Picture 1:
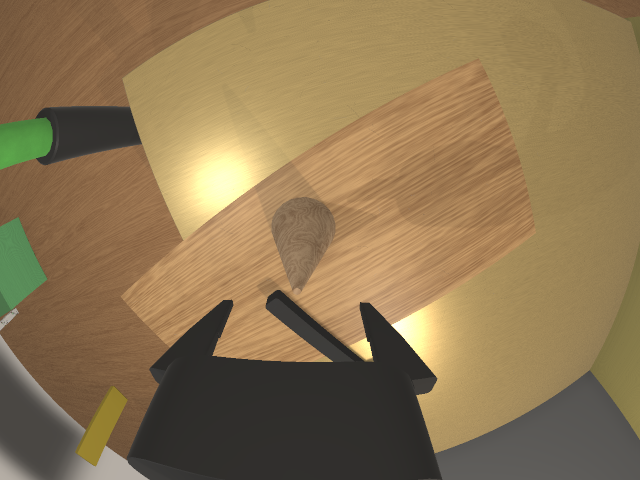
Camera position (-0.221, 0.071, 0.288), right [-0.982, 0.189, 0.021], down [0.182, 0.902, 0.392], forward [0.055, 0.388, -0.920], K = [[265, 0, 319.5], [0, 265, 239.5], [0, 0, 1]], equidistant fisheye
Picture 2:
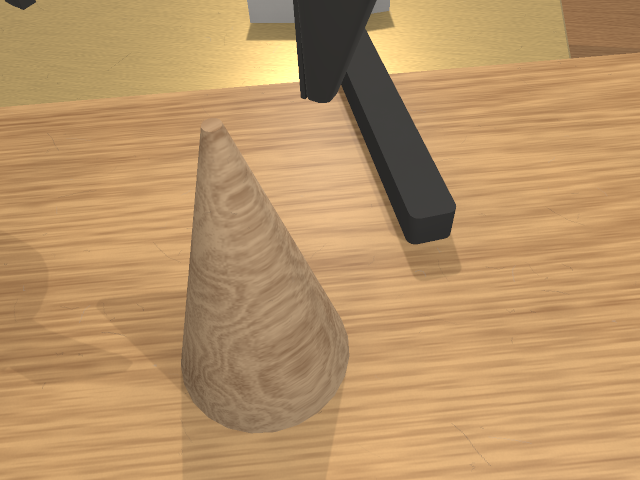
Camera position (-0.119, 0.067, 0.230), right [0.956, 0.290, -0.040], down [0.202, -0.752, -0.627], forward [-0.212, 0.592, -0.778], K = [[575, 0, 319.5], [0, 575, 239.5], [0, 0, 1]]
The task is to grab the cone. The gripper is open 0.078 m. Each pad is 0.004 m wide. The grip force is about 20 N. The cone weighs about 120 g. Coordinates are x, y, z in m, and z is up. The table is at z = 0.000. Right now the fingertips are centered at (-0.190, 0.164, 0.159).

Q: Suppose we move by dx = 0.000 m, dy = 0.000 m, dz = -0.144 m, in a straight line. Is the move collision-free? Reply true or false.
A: false

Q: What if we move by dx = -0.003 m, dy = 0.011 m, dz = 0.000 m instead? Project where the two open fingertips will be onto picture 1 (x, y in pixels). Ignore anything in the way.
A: (243, 315) and (365, 317)

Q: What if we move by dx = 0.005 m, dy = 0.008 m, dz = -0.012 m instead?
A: (234, 302) and (350, 305)

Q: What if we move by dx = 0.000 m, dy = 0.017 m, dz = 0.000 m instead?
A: (242, 323) and (362, 325)

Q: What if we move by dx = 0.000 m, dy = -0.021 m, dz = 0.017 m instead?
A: (211, 289) and (359, 292)
